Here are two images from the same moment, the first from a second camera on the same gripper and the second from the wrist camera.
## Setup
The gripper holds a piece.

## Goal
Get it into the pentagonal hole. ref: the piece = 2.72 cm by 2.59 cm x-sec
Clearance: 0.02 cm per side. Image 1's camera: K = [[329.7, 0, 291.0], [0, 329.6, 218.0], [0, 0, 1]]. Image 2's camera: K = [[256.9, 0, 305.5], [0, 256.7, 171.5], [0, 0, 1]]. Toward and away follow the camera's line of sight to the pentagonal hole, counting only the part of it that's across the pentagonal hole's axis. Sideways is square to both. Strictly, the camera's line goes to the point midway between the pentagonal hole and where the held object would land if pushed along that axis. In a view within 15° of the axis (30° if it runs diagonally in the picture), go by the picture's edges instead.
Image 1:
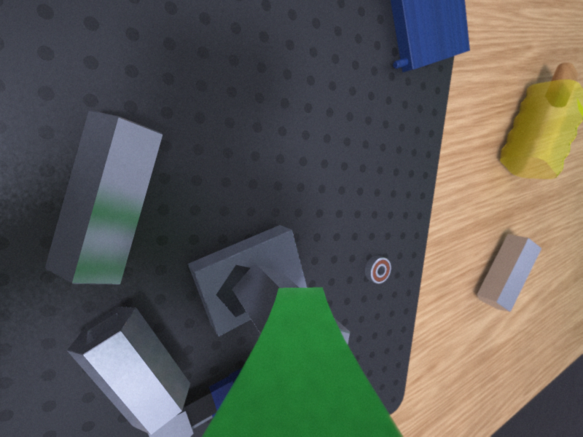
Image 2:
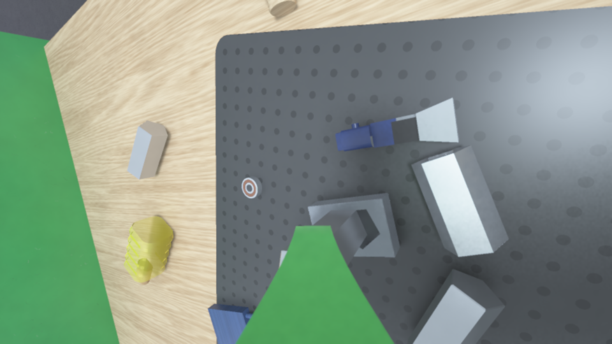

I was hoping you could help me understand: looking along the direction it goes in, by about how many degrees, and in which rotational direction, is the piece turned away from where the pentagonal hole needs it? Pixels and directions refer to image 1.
6° clockwise
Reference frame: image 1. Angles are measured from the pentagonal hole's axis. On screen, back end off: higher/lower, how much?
Lower, 4°
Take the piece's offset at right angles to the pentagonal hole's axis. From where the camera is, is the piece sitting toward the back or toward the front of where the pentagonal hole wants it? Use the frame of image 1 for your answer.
back
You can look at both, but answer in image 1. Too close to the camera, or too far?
Too far.
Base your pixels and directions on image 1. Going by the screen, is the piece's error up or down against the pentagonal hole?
The error is up on the screen.
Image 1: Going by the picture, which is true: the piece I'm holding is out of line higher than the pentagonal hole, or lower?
higher
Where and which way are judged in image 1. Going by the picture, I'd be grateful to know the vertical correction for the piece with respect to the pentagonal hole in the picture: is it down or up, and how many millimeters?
Down, 5.6 mm
